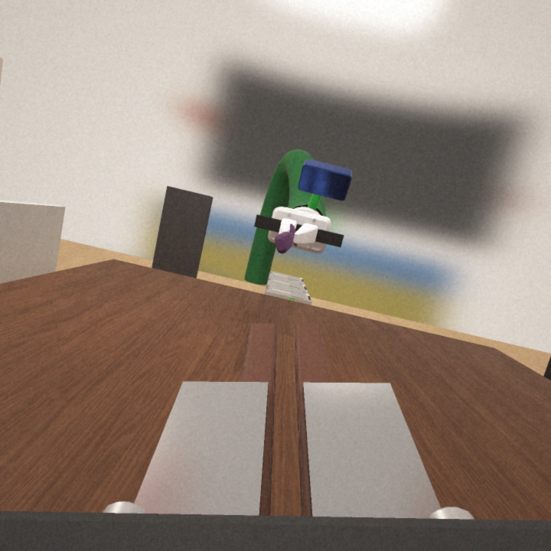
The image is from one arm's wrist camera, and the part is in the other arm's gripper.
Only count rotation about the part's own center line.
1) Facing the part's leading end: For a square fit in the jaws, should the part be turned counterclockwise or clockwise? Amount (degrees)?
27 deg clockwise

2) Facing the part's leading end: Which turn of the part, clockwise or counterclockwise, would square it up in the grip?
clockwise

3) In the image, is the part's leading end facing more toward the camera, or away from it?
toward

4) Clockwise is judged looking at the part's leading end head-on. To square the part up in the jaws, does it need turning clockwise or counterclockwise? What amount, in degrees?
27 deg clockwise
